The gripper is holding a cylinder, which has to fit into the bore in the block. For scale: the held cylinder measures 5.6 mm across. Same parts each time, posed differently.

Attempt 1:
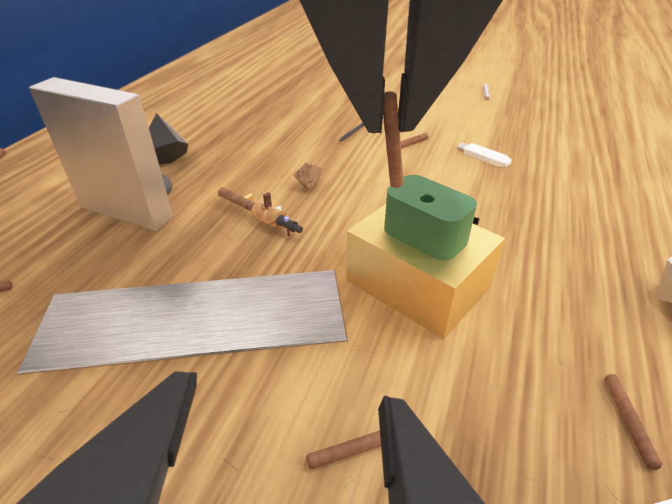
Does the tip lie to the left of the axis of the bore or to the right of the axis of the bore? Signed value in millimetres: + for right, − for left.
-13.5
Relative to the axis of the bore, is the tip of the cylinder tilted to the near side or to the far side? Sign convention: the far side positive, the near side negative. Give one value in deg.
2.0
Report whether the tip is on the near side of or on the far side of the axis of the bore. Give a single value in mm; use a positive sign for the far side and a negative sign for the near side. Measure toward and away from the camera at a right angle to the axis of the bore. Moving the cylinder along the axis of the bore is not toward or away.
-15.4

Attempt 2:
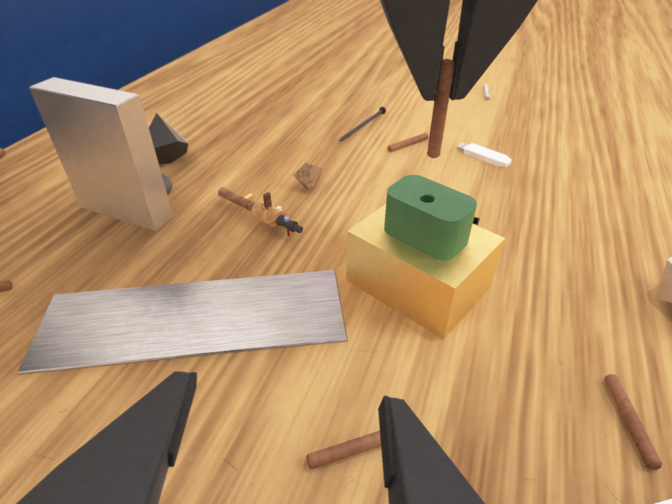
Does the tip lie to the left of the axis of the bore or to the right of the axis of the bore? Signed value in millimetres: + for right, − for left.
0.0
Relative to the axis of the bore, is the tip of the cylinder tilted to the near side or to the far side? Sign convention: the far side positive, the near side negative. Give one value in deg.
0.0
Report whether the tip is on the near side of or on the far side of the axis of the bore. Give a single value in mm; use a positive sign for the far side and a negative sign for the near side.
0.0
